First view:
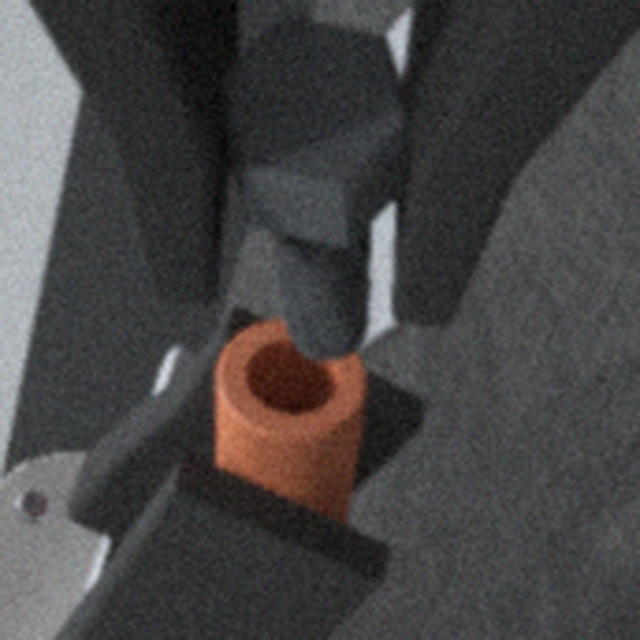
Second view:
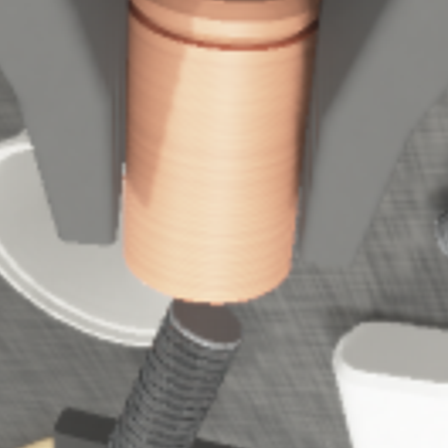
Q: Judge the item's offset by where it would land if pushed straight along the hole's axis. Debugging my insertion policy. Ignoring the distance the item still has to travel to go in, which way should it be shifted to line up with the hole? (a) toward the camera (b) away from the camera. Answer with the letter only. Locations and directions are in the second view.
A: a

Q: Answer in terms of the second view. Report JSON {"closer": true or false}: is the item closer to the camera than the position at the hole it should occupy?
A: {"closer": false}

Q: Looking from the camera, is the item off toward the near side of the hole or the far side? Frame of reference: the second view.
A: Far side

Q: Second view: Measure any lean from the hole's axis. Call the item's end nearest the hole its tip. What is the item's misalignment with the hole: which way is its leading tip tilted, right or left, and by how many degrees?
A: Right, 18 degrees
